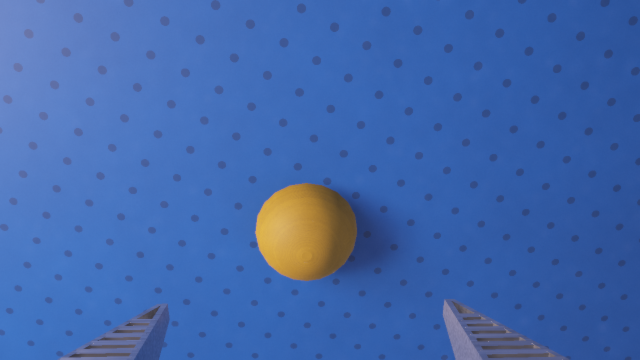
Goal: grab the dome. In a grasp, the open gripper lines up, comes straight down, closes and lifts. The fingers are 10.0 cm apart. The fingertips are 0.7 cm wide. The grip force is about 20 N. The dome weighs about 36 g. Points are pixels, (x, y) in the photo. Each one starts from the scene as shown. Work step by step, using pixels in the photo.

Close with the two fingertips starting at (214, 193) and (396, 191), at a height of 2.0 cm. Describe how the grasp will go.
Way in: clear.
Between the pads: nothing. They close 0.7 cm to the side of it.
Answer: The fingers miss it, and close on air.

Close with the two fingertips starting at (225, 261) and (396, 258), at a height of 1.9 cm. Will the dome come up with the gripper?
Way in: clear.
The fingers overlap it by 1.1 cm from their tips.
They meet a corner or a slope.
That's too steep for friction to hold.
Answer: No.
